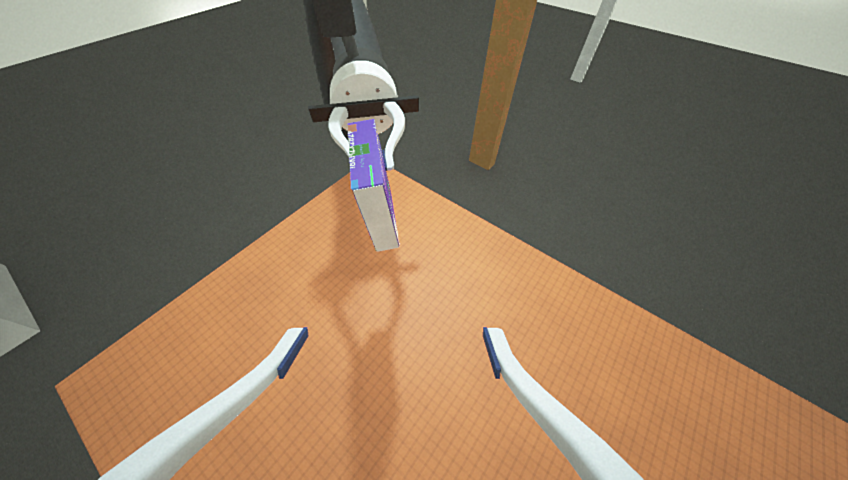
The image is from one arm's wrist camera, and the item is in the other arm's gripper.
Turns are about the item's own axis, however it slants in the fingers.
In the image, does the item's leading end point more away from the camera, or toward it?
Toward

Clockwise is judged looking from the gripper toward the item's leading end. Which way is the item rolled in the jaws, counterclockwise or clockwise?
Clockwise

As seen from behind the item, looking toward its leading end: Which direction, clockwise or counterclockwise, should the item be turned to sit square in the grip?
Counterclockwise

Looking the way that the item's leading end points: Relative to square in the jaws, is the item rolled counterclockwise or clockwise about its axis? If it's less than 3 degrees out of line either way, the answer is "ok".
Clockwise
